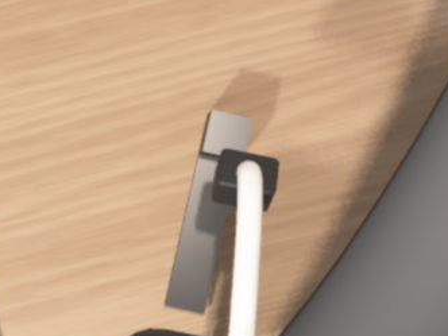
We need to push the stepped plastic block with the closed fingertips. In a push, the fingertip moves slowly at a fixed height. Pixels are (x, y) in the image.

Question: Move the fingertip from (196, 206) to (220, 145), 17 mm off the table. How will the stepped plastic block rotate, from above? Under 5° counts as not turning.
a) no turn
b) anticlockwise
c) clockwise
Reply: a
